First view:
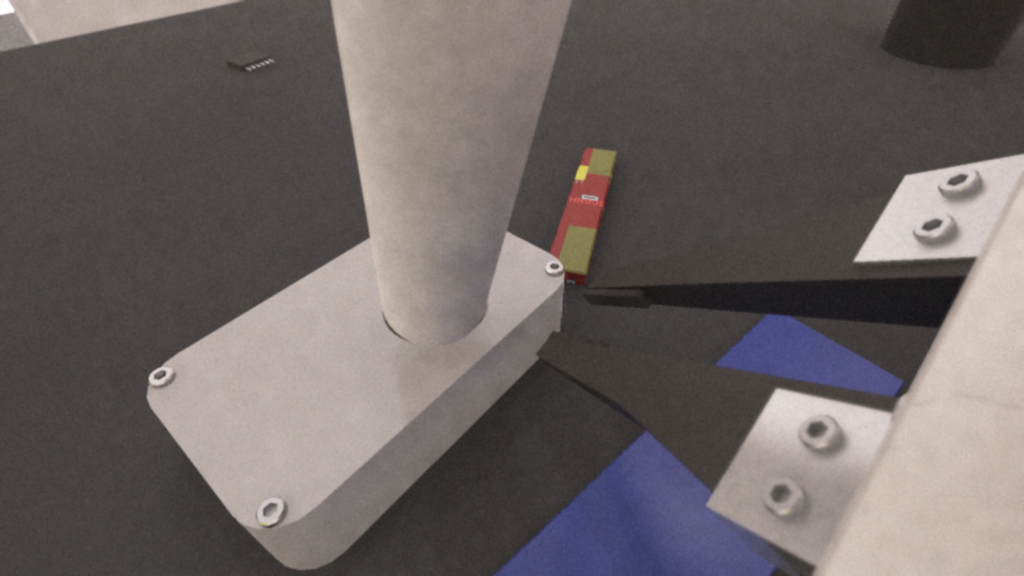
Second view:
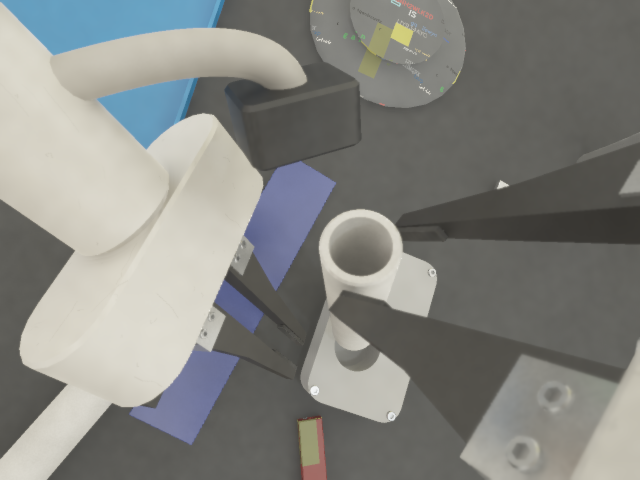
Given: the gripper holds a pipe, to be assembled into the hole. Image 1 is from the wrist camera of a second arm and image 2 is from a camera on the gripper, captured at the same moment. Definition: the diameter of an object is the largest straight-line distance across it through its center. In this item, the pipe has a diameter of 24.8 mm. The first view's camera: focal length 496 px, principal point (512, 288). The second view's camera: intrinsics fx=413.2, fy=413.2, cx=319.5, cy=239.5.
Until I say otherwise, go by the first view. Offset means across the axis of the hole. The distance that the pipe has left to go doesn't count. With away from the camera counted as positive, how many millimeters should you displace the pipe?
13.9 mm

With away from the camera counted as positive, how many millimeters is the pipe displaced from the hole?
-13.9 mm

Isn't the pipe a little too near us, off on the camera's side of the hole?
Yes

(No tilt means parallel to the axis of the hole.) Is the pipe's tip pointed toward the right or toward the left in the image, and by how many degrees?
Toward the left, 6°

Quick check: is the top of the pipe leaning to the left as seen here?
No.

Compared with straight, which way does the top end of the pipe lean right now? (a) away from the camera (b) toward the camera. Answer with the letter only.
b
